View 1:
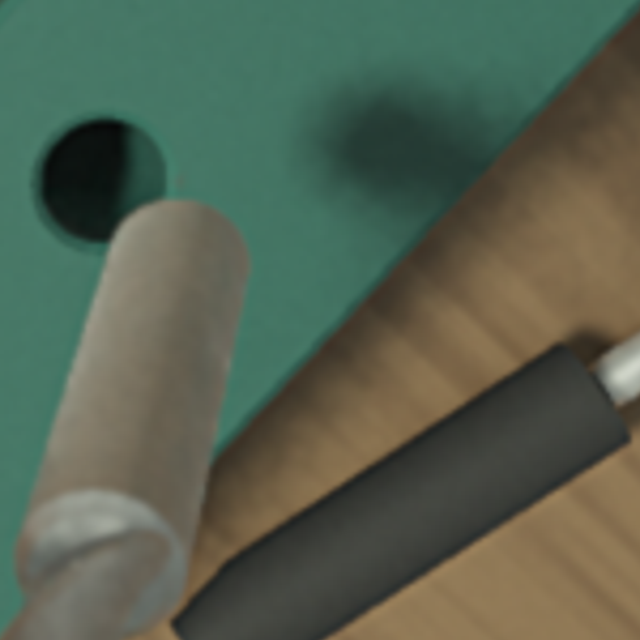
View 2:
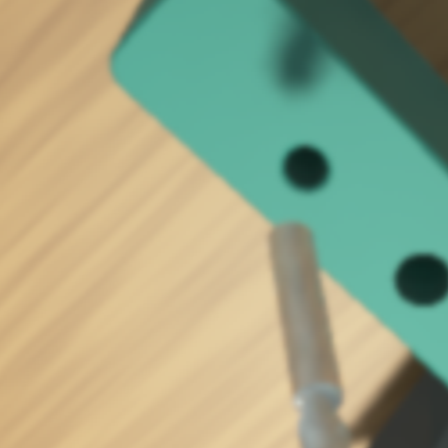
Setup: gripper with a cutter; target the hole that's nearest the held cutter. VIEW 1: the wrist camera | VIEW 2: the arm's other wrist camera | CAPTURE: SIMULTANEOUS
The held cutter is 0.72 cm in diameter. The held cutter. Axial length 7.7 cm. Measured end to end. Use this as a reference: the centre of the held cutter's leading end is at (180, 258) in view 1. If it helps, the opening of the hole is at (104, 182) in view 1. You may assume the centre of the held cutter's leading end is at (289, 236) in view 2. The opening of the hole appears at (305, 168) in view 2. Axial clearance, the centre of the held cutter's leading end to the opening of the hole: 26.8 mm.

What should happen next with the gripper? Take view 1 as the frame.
Swing the cutter's back end 15° right and 11° up in the image, pivoting on its leading end. Move the cutter 1.0 mm down in the image. Then guide it straight in.
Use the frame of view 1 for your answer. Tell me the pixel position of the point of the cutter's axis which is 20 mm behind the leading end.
(137, 422)
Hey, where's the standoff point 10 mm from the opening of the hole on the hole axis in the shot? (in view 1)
(130, 214)
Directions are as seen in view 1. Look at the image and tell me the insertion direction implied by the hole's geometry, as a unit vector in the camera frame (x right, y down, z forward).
[0.01, -0.26, 0.97]
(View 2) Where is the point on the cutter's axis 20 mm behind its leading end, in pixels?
(306, 328)
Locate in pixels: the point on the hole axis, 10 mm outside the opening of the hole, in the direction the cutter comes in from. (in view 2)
(302, 192)
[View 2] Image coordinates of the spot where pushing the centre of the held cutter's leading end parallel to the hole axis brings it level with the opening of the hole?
(300, 168)
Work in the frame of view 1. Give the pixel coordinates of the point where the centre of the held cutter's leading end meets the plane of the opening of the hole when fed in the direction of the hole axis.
(104, 167)
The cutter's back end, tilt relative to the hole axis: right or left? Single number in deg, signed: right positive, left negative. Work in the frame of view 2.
12
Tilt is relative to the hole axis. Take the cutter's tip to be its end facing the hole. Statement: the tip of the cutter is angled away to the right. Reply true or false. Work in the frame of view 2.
false
